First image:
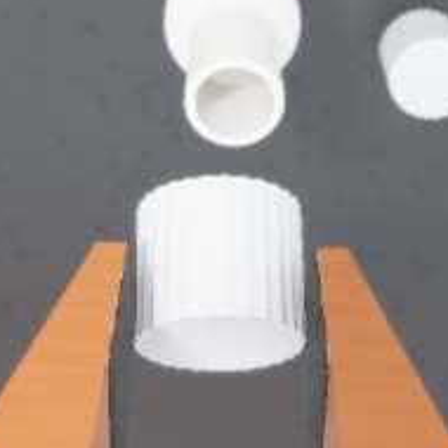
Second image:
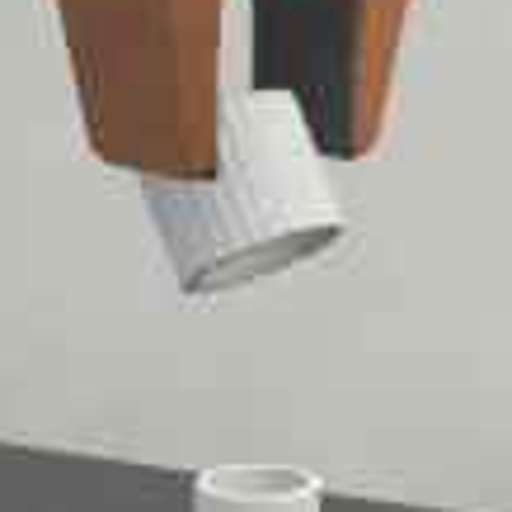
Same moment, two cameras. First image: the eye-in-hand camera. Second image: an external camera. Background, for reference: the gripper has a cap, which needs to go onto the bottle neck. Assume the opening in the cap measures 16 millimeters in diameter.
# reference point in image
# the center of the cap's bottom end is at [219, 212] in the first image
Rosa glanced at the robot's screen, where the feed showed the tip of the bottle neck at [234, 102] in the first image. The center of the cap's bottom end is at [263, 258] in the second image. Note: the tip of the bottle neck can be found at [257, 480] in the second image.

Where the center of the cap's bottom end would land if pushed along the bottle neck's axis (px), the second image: [260, 473]
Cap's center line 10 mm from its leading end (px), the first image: [219, 286]
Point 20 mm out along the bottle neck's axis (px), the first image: [236, 171]
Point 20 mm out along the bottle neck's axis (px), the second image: [259, 318]
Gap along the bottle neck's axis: 26 mm
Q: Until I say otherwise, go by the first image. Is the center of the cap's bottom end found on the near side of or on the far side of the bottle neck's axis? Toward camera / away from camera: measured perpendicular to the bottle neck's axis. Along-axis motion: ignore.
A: Far side
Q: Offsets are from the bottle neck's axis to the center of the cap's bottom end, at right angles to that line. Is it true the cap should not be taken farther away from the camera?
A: Yes
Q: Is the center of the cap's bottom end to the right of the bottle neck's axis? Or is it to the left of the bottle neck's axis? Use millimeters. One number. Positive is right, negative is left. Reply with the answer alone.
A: -2
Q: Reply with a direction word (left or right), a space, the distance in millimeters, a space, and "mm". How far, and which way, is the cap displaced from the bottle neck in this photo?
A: left 2 mm
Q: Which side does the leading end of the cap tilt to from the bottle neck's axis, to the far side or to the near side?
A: Near side
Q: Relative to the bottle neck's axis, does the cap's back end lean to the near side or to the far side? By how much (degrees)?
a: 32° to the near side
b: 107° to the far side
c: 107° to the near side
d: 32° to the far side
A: d
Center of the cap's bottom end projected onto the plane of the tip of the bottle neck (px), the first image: [219, 114]
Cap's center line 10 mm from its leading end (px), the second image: [233, 181]
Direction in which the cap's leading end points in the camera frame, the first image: [-0.01, -0.81, 0.58]
